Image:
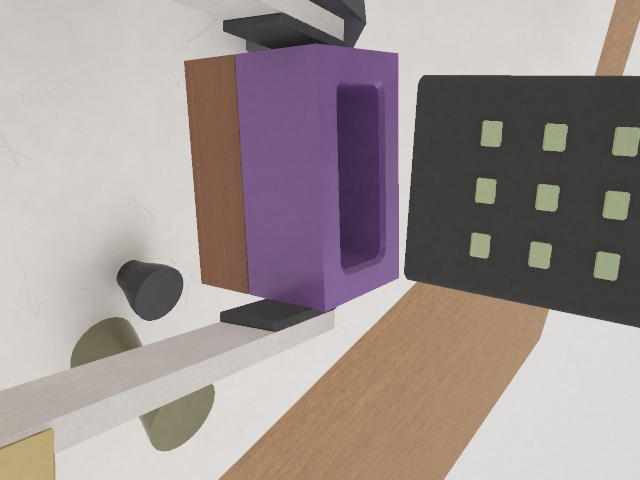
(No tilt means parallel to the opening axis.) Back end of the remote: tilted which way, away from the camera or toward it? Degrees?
Away from the camera, 6°

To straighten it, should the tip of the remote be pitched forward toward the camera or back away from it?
The tip should be pitched back away from the camera.

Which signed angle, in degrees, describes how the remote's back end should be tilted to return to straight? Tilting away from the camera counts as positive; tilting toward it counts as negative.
-6°

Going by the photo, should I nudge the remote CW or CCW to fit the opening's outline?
Nudge it 2° CCW.

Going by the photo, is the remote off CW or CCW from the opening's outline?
It's off 2° CW.

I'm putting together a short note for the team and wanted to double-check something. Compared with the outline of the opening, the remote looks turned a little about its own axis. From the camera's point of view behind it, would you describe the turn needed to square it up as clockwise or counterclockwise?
Counterclockwise

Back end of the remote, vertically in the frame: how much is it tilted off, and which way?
3°, down

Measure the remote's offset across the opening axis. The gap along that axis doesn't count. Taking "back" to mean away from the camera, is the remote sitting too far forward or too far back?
too far forward

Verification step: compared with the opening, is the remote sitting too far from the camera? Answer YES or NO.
NO

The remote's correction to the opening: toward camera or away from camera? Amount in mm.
Away from camera, 2.6 mm.
